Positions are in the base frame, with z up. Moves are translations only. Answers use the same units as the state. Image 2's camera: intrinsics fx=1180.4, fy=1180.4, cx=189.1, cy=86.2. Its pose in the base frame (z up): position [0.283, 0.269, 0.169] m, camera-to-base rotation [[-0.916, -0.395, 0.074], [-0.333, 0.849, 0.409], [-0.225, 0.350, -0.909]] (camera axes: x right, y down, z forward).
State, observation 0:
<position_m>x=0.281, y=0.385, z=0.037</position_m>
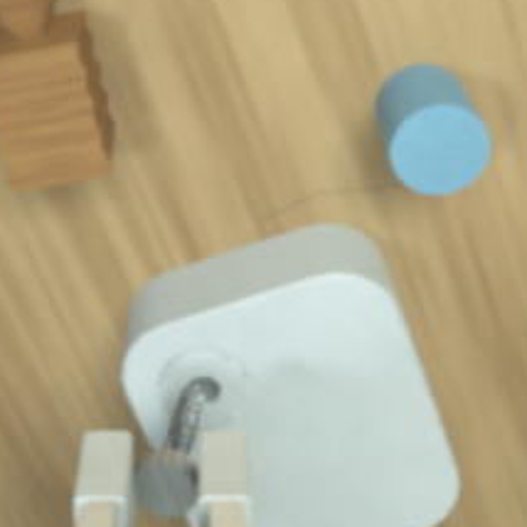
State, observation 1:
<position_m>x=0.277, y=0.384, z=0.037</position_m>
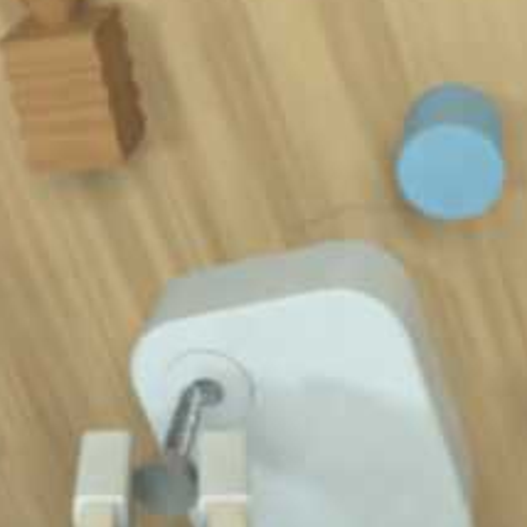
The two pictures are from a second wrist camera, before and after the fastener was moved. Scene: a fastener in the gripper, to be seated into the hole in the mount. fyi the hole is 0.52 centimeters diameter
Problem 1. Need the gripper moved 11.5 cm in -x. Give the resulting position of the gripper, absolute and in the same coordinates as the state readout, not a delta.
x=0.162, y=0.384, z=0.037

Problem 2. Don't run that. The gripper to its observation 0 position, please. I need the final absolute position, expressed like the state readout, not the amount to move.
x=0.281, y=0.385, z=0.037
